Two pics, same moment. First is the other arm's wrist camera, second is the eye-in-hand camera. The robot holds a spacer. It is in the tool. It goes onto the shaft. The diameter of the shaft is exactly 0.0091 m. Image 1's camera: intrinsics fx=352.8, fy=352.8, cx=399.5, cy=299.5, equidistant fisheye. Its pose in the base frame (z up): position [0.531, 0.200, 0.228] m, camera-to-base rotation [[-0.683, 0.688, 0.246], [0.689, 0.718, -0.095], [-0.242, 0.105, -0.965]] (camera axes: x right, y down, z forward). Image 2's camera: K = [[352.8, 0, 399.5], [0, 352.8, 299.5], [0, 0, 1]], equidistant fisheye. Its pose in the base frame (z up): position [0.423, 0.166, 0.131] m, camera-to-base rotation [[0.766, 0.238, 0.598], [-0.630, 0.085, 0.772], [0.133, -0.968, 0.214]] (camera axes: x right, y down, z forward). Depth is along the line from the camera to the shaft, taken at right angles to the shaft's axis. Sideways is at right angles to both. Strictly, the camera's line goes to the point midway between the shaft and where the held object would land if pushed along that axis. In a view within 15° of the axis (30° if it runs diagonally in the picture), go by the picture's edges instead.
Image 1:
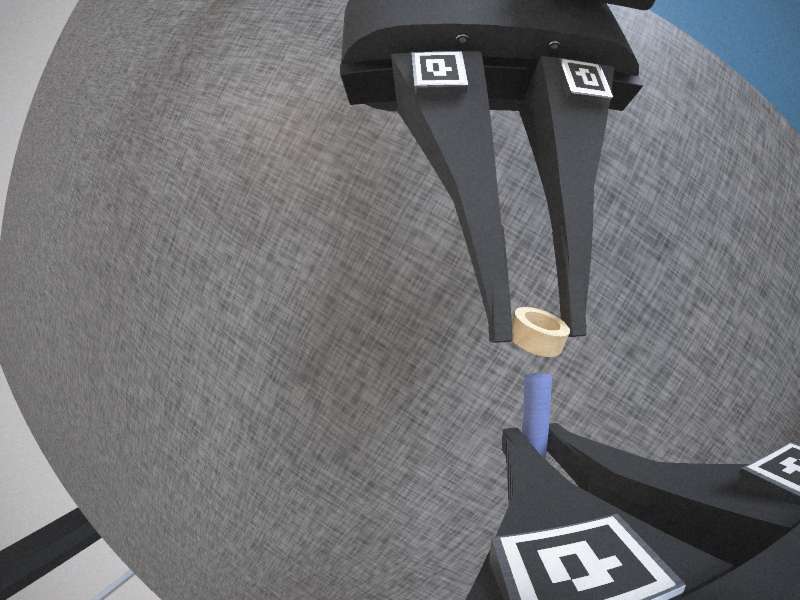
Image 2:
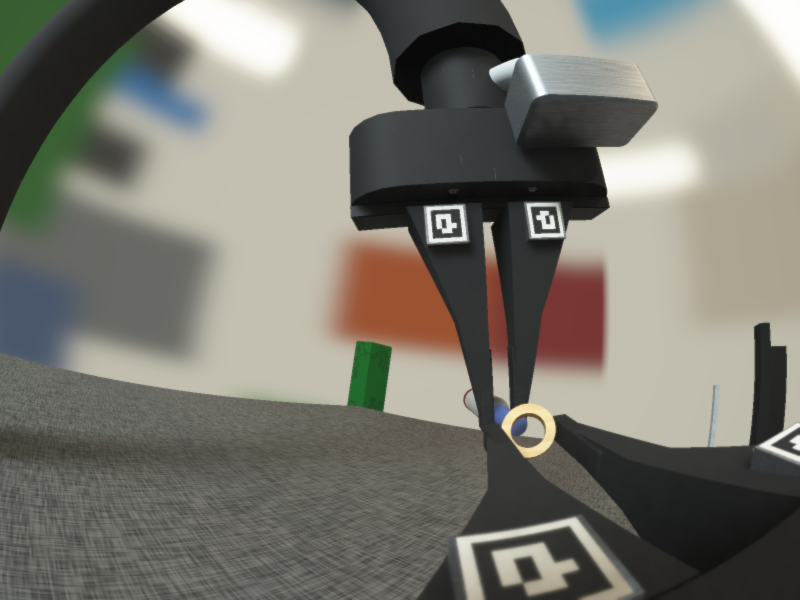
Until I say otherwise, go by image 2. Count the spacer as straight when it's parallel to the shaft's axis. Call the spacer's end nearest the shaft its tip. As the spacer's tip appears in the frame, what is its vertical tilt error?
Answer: Tip tilted down
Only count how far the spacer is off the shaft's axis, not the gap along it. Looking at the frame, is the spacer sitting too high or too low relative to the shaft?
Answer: Too low
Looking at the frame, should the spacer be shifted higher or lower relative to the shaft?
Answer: Higher
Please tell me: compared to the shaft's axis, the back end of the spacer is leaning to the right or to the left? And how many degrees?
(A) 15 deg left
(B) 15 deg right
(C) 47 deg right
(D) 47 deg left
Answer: A
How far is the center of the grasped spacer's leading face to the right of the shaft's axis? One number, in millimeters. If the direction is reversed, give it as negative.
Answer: 1.1
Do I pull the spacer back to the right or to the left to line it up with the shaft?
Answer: left
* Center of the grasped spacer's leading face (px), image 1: (534, 341)
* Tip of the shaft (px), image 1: (538, 376)
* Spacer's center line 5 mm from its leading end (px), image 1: (540, 327)
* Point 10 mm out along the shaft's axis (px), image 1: (538, 346)
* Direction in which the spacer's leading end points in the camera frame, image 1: [-0.19, 0.90, 0.40]
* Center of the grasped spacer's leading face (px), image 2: (527, 433)
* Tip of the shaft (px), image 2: (516, 425)
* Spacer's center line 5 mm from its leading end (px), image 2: (528, 431)
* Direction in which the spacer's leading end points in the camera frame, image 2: [0.31, 0.48, 0.82]
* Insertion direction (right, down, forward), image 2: [0.05, 0.18, 0.98]
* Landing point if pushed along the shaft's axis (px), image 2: (519, 427)
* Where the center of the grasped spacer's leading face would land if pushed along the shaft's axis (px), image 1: (534, 376)
